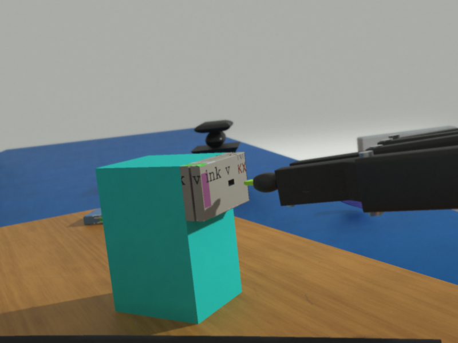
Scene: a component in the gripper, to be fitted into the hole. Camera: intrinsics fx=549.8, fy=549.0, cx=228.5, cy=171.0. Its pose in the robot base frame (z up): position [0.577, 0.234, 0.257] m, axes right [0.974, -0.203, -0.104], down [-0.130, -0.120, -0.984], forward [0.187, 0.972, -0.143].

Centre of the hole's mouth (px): [231, 182]
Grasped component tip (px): [245, 182]
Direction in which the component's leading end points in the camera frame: [-0.86, 0.02, 0.52]
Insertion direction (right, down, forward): [-0.86, 0.02, 0.52]
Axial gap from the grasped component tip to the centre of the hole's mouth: 8.1 mm
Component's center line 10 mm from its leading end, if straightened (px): [266, 182]
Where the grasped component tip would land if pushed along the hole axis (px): [228, 182]
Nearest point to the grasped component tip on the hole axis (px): [247, 182]

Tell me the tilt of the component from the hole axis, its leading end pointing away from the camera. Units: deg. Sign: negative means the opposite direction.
0

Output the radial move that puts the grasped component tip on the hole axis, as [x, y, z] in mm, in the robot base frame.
[1.4, 1.6, -0.4]

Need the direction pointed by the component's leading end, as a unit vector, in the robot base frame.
[-0.74, 0.67, 0.00]

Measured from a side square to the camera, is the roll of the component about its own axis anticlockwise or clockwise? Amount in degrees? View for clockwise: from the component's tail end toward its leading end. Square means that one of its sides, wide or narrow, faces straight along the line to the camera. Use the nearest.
Can't tell exactly from this view: somewhere between 23° clockwise and 25° anticlockwise. A closer look or another angle would help.

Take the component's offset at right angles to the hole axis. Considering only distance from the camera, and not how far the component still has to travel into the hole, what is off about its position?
It is too close to the camera

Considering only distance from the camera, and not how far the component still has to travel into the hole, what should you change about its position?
Move it farther from the camera

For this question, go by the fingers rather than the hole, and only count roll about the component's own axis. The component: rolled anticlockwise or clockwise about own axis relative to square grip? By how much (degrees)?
Hard to tell from this view: somewhere between 33° clockwise and 15° anticlockwise. I'd look again from closer, or from another side.

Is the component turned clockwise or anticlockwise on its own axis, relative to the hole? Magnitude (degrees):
Can't tell exactly from this view: probably between 6° clockwise and 42° anticlockwise. A closer look or another angle would help.
